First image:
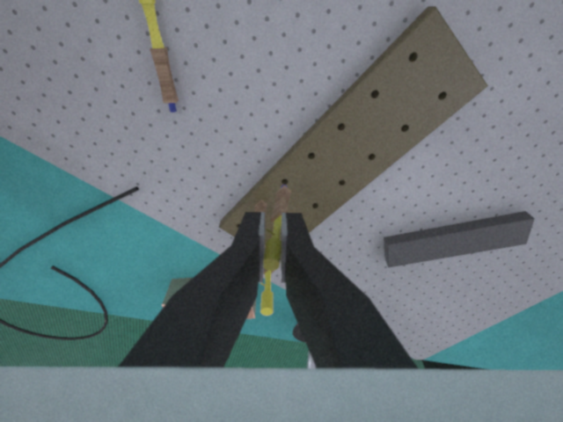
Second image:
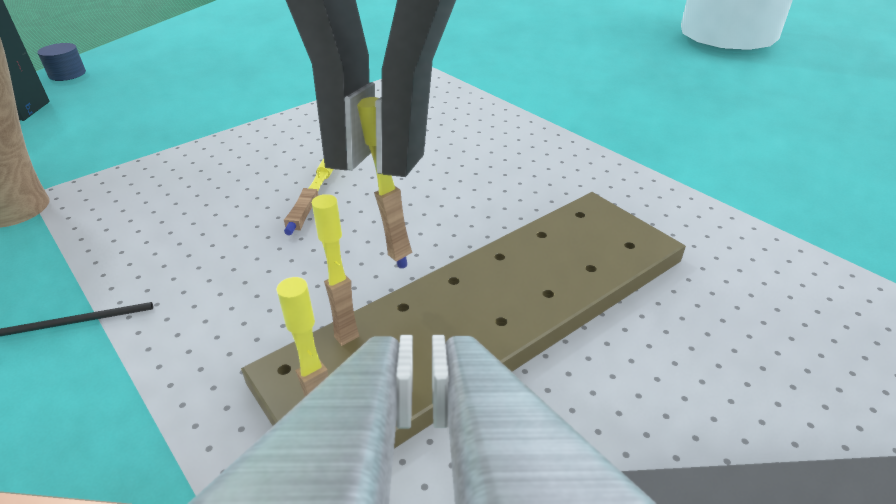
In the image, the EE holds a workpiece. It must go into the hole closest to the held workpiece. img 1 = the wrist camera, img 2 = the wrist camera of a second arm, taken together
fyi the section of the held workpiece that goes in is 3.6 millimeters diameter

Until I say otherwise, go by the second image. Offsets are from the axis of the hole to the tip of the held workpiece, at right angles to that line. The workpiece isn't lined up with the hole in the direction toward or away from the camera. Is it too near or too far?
Too far

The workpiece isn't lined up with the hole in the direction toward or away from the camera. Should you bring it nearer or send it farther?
Nearer

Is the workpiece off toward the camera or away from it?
away

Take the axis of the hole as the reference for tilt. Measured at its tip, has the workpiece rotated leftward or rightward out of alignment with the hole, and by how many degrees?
Rightward, 6°

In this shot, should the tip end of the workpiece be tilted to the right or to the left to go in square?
It should be tilted to the left.

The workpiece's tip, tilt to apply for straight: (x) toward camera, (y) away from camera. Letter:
y

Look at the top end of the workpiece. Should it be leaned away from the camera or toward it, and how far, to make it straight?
Toward the camera, 2 degrees

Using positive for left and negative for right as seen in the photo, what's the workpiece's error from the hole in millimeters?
-0.9 mm

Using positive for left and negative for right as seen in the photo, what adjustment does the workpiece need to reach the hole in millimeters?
+0.9 mm
